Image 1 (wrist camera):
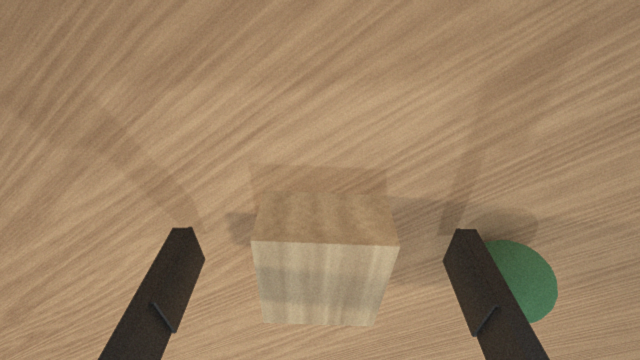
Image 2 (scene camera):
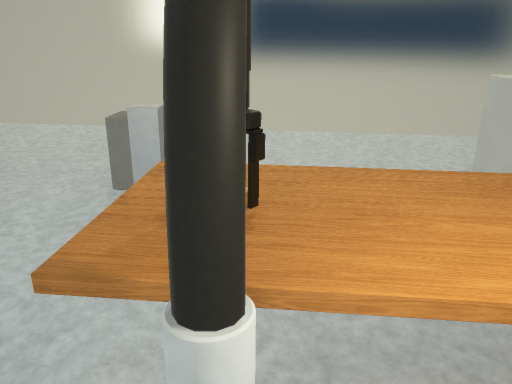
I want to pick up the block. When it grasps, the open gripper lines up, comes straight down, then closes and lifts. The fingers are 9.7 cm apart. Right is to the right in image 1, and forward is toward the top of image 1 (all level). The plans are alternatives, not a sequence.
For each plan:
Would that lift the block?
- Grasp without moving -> Yes
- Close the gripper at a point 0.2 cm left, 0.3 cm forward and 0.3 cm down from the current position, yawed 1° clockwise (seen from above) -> Yes
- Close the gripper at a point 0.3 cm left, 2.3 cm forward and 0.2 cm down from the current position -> Yes
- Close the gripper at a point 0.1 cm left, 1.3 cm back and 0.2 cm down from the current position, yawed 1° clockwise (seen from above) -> Yes
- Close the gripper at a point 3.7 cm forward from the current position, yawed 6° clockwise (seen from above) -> No
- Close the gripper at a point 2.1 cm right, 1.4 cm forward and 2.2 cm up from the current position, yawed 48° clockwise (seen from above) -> No
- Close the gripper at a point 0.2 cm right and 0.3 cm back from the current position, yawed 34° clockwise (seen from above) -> Yes
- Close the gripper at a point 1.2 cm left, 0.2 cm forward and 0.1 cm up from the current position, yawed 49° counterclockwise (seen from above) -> No
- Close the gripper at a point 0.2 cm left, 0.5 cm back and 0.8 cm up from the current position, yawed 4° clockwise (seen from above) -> Yes
